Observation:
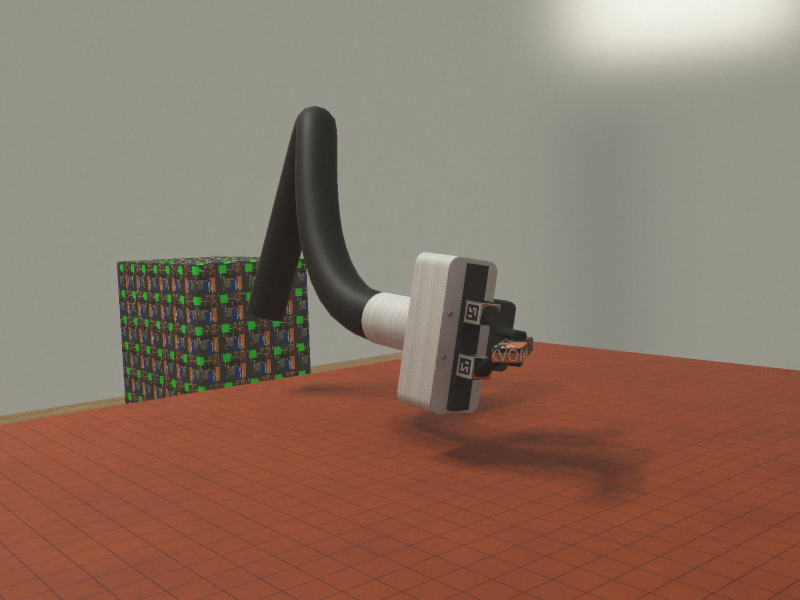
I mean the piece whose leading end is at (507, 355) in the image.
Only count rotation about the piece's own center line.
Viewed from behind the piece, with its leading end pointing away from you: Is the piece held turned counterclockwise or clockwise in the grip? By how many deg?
clockwise, 9 degrees
